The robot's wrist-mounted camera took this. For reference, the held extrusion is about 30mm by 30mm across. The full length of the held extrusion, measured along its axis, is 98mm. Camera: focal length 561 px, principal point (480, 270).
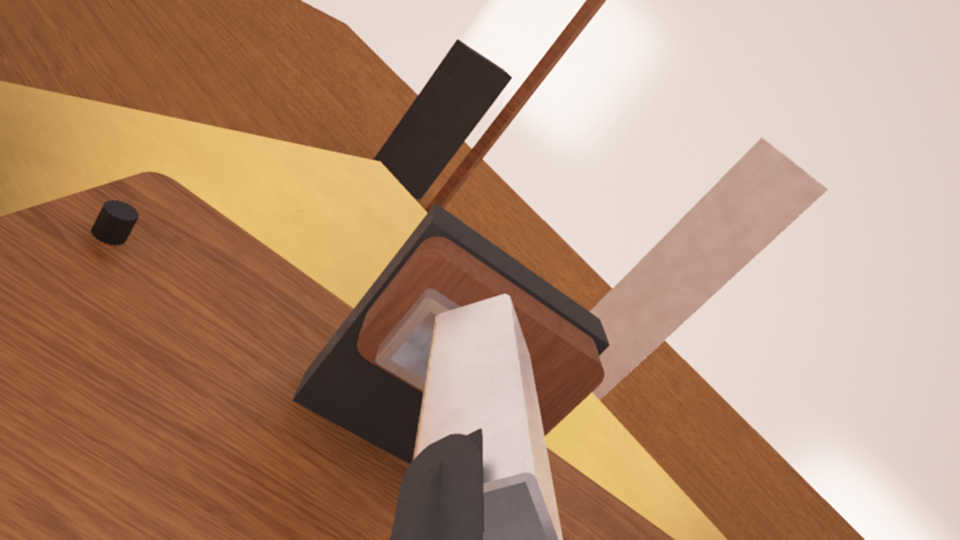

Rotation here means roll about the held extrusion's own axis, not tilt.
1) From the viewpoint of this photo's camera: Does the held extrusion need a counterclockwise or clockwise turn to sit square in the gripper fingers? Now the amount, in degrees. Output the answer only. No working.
Counterclockwise, 14°

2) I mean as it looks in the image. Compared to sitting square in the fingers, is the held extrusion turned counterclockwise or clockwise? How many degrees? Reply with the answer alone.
Clockwise, 14°

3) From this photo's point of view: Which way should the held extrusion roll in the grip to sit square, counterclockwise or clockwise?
Counterclockwise
